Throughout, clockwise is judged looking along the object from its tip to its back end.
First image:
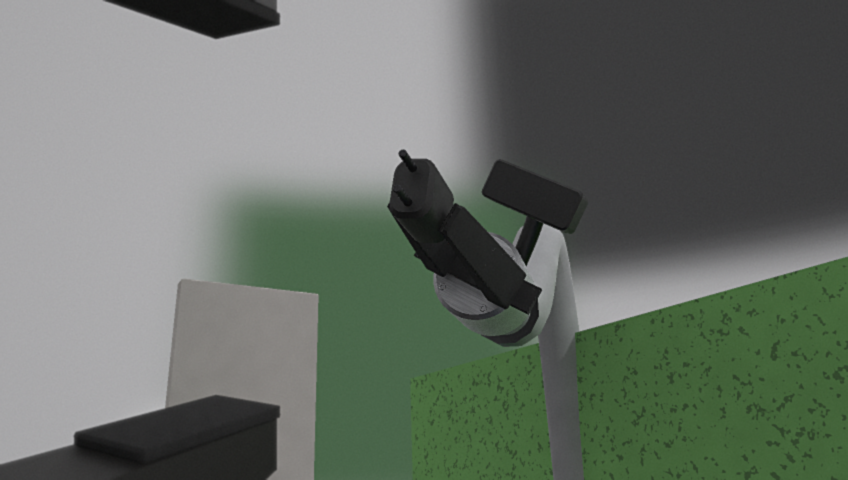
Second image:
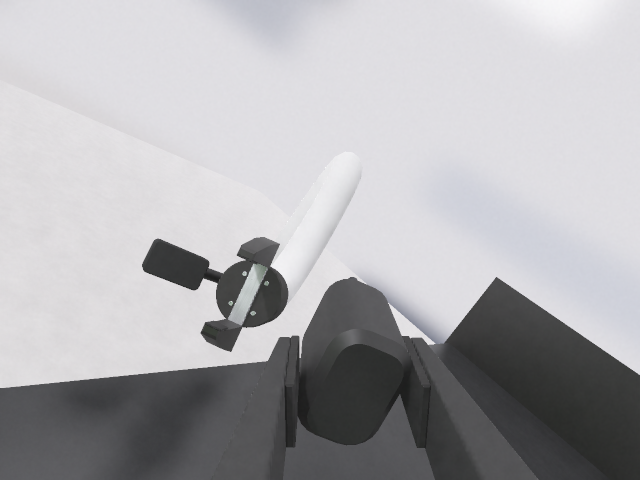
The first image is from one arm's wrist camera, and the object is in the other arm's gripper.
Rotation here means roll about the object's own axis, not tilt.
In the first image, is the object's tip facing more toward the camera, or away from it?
Toward
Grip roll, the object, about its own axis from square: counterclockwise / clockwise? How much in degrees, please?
Counterclockwise, 25 degrees
